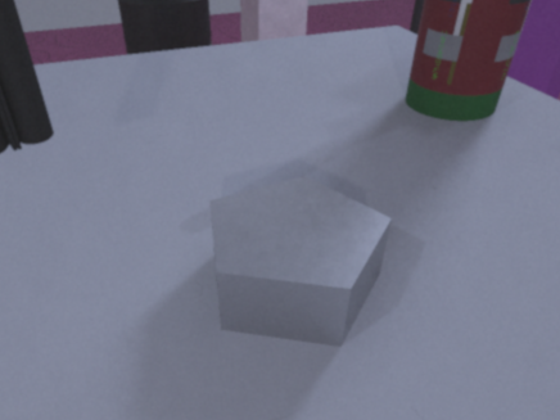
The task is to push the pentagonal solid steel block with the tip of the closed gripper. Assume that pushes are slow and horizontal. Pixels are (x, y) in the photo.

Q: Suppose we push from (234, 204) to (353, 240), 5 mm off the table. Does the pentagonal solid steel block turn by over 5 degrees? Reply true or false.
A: true
